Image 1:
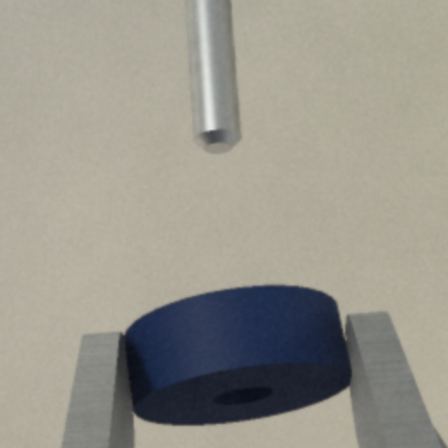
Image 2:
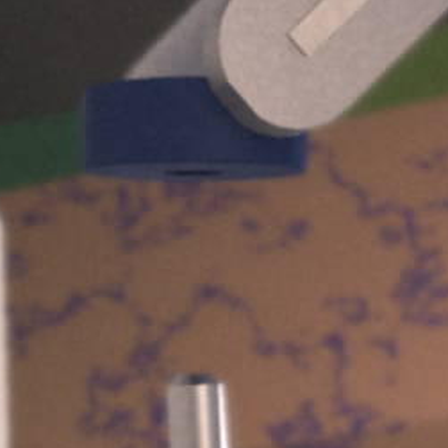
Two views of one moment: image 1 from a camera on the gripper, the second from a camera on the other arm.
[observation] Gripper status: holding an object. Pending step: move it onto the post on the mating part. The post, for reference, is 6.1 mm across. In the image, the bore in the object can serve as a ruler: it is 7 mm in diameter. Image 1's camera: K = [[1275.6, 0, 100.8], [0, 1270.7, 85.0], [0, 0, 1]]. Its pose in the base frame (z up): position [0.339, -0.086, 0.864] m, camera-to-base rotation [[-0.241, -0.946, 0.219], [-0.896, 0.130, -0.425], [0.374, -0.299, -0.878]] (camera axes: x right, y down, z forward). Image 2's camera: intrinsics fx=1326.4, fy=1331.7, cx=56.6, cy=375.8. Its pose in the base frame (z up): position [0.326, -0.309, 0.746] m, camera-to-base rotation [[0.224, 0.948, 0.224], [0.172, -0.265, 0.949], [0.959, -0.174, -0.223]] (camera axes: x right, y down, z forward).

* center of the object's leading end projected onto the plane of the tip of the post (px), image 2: (204, 373)
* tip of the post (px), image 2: (193, 374)
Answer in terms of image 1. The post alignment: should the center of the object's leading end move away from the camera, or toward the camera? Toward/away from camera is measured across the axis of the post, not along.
away
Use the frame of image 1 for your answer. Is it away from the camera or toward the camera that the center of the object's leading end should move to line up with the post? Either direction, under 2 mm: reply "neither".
neither
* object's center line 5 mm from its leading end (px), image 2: (194, 127)
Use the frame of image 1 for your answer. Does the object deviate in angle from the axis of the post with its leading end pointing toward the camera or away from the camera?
away
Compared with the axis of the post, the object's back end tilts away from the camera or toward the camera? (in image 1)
toward
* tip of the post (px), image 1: (218, 148)
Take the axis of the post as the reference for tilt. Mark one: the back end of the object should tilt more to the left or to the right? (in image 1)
left
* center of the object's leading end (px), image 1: (230, 322)
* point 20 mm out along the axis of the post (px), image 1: (229, 304)
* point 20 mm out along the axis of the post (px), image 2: (184, 194)
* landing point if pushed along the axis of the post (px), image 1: (217, 144)
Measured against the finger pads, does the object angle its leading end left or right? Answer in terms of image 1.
left
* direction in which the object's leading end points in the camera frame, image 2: [-0.01, 1.00, 0.07]
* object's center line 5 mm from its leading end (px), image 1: (237, 364)
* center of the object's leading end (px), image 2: (193, 172)
